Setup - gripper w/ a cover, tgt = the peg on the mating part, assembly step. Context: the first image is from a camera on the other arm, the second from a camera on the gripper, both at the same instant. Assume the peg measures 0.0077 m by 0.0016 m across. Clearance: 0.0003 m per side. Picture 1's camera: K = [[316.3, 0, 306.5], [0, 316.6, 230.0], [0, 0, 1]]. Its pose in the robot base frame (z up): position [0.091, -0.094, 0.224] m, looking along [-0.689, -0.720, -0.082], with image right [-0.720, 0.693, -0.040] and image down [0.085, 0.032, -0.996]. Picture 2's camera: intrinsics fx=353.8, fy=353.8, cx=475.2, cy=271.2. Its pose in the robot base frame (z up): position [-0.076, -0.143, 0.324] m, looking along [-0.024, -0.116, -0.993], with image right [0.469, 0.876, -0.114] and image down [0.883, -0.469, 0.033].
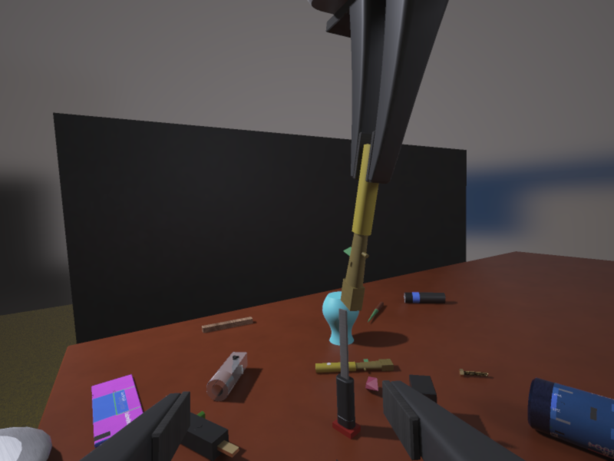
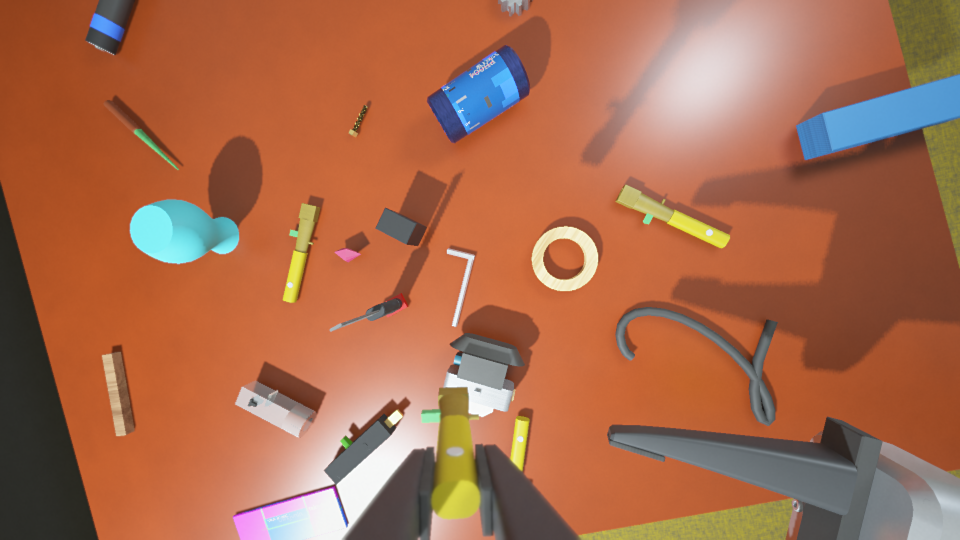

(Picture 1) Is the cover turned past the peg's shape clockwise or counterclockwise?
clockwise
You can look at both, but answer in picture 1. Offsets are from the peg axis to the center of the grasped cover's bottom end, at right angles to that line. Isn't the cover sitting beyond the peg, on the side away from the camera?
No
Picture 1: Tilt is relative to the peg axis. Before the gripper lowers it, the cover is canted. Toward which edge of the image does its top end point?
Right
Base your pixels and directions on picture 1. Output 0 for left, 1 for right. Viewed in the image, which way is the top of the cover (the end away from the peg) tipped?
1
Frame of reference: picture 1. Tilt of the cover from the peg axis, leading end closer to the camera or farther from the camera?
Farther
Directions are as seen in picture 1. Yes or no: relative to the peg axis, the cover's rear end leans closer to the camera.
Yes
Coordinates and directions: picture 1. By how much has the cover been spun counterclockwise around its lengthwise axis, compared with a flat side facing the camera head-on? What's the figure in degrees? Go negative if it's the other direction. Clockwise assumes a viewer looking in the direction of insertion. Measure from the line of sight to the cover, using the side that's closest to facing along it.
28.4
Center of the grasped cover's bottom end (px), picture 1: [350, 305]
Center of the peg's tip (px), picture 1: [342, 309]
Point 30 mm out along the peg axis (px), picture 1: [341, 270]
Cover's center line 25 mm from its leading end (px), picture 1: [357, 259]
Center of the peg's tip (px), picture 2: [335, 327]
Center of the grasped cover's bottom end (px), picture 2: [453, 394]
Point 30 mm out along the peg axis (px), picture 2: [302, 339]
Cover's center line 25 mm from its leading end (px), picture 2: [454, 413]
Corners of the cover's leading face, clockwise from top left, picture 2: [439, 387], [467, 386], [468, 401], [439, 402]
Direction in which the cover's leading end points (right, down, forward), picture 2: [-0.07, 0.06, 1.00]
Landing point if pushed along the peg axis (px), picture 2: [462, 374]
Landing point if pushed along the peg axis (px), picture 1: [352, 355]
